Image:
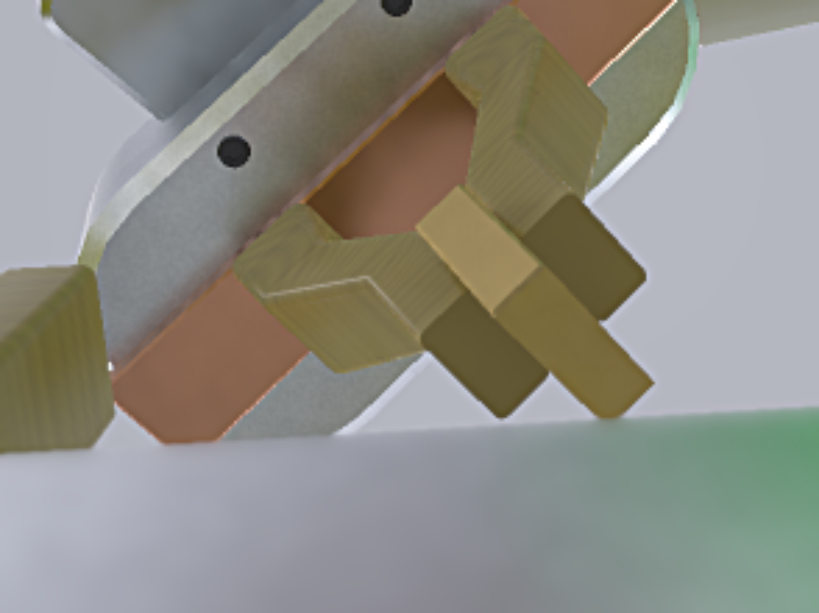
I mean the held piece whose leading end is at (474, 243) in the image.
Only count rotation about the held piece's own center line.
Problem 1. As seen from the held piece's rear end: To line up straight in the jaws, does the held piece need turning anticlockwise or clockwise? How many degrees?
0.0°
